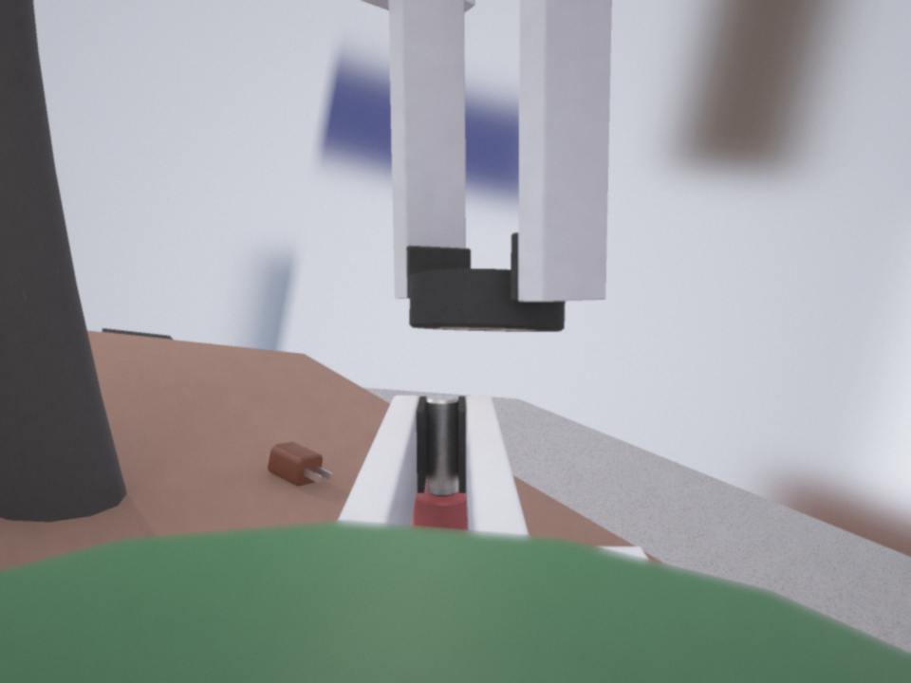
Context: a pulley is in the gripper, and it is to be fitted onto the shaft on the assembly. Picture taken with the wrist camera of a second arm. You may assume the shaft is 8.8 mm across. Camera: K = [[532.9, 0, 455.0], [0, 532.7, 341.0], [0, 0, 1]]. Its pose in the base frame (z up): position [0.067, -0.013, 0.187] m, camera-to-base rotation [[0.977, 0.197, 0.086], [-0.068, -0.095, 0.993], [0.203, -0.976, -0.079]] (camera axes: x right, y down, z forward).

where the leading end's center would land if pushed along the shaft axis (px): [485, 400]

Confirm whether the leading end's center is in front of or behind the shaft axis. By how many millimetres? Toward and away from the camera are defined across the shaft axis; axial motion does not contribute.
in front, 3.6 mm

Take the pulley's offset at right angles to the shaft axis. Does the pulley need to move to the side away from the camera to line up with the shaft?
Yes
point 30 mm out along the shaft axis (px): [442, 286]
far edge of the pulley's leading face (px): [482, 331]
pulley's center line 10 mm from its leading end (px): [486, 291]
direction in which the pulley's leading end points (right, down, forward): [-0.03, 1.00, 0.00]

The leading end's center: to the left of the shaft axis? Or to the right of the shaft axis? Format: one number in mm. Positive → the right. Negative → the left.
11.5

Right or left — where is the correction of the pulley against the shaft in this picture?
Left

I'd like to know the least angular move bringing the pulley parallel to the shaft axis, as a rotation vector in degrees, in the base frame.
[5, -2, 1]
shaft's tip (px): [442, 397]

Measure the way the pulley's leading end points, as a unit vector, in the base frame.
[0.17, -0.09, -0.98]
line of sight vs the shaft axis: 78.5 deg

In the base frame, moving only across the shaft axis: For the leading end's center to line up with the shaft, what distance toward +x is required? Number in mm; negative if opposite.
-11.0
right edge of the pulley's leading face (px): [563, 331]

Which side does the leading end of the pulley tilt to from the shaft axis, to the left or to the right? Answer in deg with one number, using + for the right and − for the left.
-1.4

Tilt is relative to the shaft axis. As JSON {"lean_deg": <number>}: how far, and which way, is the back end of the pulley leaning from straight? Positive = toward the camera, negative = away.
{"lean_deg": -5.6}

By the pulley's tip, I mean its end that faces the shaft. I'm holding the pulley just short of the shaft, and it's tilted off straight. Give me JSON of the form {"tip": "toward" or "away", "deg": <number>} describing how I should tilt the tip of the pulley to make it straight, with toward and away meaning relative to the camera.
{"tip": "away", "deg": 5.6}
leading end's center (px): [485, 329]
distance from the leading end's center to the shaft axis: 12.1 mm
